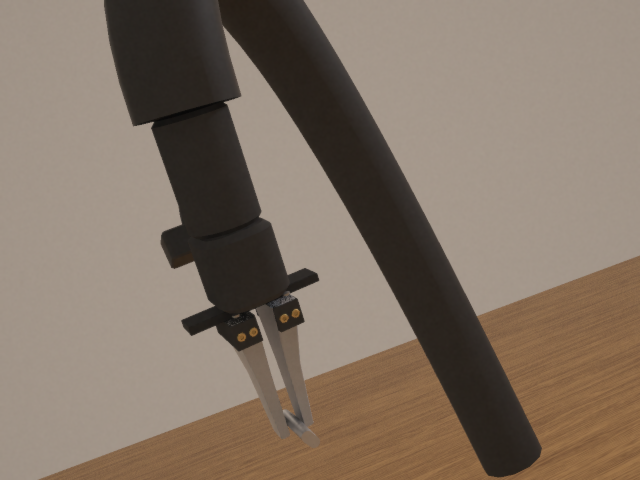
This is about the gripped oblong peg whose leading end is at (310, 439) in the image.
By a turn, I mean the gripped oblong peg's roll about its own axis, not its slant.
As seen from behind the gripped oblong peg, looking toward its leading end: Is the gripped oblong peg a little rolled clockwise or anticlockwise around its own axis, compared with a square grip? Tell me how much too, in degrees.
Clockwise, 31°
